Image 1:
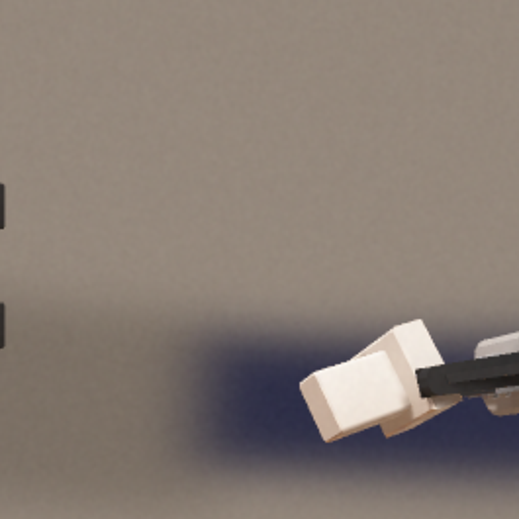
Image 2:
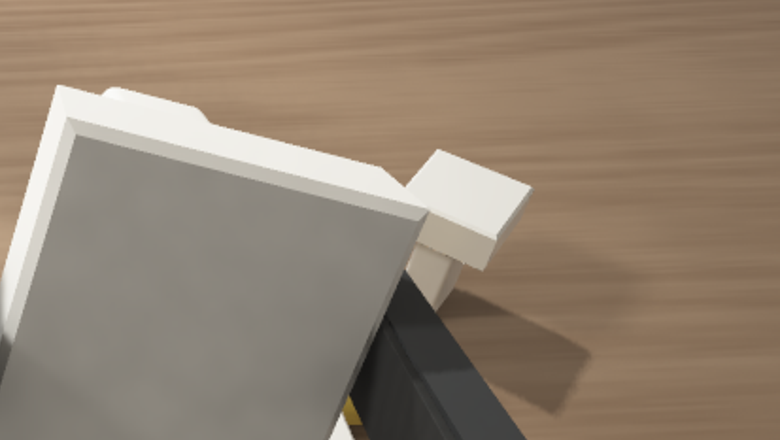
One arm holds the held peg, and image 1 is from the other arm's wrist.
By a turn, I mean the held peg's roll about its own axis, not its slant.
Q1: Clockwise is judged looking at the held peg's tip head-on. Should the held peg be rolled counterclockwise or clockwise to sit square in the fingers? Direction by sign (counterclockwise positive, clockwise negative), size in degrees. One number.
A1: -14
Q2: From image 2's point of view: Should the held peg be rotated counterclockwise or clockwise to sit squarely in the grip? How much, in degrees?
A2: Counterclockwise, 14°
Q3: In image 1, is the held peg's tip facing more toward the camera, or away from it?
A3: Toward
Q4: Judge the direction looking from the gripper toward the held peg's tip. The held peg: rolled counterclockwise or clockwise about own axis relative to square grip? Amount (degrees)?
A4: Clockwise, 14°
